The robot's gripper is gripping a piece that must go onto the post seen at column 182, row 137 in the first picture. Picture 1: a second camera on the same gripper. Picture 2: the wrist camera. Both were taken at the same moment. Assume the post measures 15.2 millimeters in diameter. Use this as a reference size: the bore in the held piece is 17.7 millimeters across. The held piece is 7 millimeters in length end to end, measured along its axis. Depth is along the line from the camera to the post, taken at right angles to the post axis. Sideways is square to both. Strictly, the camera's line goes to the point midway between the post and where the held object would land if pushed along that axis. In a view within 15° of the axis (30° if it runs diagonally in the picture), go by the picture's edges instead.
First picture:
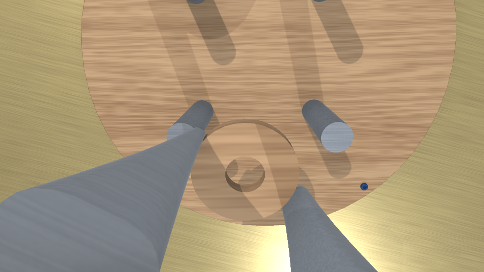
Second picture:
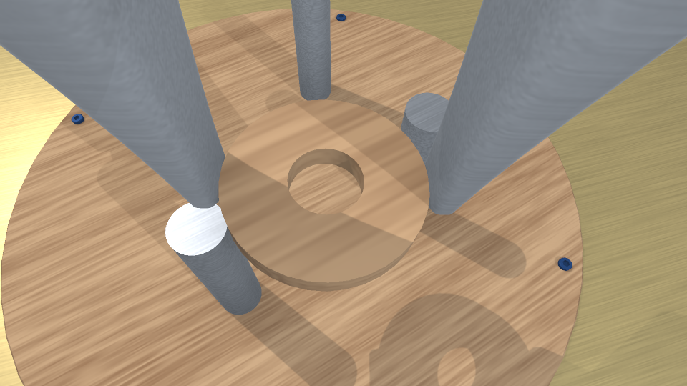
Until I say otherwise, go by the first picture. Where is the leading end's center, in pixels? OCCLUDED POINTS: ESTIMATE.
(245, 168)
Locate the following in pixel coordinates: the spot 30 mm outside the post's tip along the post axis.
(164, 161)
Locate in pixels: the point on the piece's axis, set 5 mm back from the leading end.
(245, 173)
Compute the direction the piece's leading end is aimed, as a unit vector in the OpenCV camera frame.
[-0.01, -0.33, 0.95]
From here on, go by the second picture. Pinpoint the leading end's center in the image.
(325, 194)
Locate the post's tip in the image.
(196, 227)
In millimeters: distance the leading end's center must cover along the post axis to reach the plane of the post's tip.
8 mm
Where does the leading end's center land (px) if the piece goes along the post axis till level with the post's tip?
(325, 209)
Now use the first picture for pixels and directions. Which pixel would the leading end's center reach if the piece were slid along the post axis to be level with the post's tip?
(245, 161)
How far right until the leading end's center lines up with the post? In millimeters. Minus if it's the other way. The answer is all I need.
-33
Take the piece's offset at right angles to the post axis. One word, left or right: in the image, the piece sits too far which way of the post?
right
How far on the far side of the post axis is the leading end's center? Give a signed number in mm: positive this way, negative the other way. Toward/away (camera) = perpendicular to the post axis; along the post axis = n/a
0
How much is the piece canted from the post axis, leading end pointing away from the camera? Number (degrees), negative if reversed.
-1
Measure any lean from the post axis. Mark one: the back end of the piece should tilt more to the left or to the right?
left
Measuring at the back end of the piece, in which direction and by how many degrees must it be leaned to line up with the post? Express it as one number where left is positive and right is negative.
+2°
